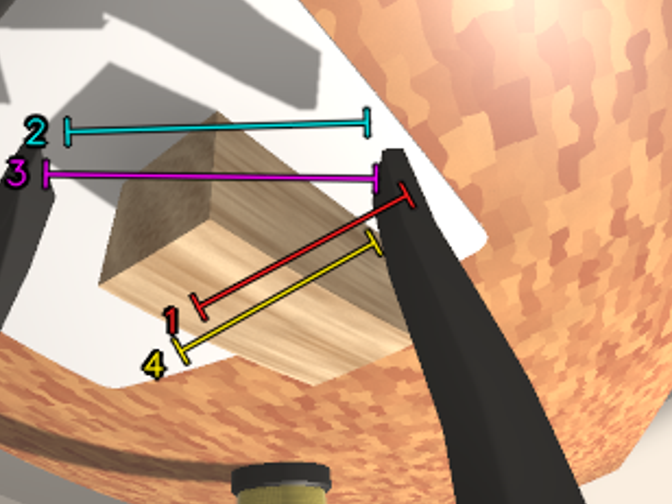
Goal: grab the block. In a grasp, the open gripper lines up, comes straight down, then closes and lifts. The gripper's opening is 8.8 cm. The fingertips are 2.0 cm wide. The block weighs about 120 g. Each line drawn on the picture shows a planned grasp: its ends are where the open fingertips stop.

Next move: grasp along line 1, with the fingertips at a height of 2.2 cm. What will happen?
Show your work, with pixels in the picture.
Open fingertips: (198, 307) and (406, 195)
Way in: clear.
The fingers overlap it by 2.1 cm from their tips.
Width at the pads: 4.6 cm
Once gripped, the pads press on it head-on.
Weight: about 120 g
Center of mass: (272, 270), 0.2 cm horizontally from the middle of where it's gripped
The pads can hold that.
Answer: It's held firmly, and lifts cleanly.
